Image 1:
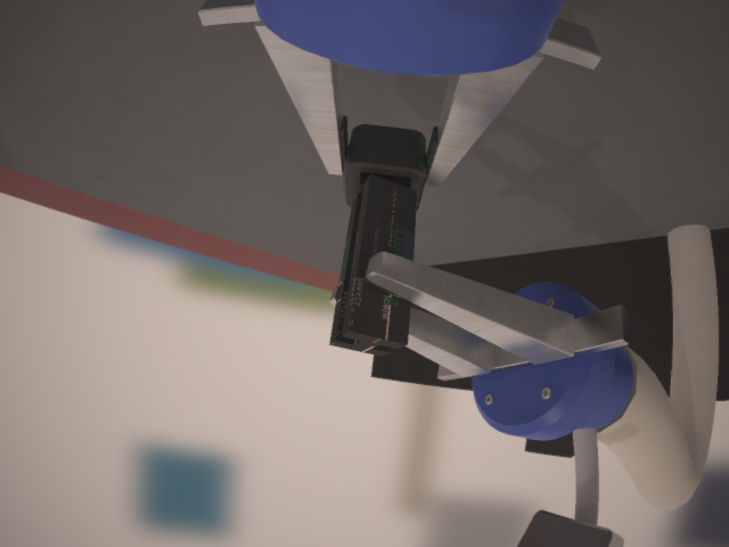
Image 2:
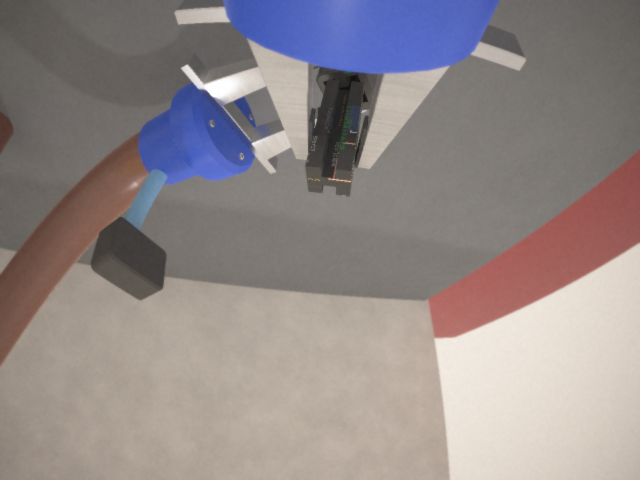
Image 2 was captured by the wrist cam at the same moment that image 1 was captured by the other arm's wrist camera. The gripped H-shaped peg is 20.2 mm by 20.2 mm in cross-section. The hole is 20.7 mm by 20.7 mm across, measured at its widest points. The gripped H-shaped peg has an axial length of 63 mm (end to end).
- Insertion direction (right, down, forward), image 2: [0.17, -0.90, 0.41]
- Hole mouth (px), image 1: [384, 191]
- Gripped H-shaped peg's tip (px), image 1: [383, 196]
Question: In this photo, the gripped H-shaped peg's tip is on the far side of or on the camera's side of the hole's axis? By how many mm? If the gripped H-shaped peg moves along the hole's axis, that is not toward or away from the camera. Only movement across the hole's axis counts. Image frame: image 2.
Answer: 0 mm
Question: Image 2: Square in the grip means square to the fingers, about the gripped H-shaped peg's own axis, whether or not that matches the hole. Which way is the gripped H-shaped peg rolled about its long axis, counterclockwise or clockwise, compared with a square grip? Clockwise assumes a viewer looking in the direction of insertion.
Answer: Counterclockwise
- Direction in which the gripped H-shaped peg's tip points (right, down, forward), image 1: [0.11, -0.89, 0.45]
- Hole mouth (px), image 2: [346, 91]
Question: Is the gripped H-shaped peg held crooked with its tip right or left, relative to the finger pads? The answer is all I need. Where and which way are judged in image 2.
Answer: Right
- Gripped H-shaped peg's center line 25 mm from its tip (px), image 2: [339, 124]
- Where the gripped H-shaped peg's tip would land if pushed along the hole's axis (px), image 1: [384, 191]
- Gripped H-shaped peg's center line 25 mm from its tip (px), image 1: [378, 247]
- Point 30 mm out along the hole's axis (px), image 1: [377, 252]
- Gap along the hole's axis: 3 mm
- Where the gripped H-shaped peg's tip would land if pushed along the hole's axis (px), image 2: [345, 91]
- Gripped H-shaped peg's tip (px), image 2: [345, 94]
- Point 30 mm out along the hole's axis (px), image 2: [339, 126]
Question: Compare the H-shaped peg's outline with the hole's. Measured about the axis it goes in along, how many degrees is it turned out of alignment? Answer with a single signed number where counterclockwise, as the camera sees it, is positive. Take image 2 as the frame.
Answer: -21 degrees
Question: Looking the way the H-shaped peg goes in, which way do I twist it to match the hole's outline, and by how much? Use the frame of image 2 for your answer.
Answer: Counterclockwise, 21°
